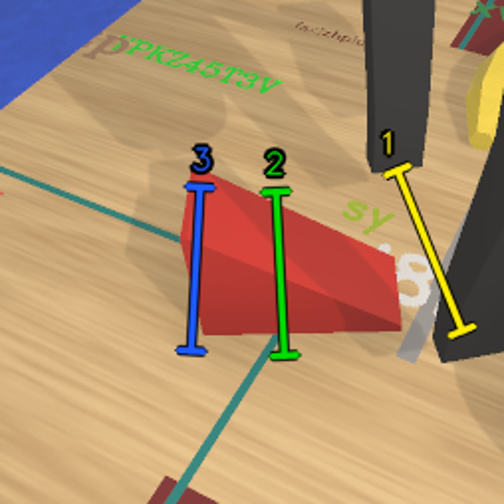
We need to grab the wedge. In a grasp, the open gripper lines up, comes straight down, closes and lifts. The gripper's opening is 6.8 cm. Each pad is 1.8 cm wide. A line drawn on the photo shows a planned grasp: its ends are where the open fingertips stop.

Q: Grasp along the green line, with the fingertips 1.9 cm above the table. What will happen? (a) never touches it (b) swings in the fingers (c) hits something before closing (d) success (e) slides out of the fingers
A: d
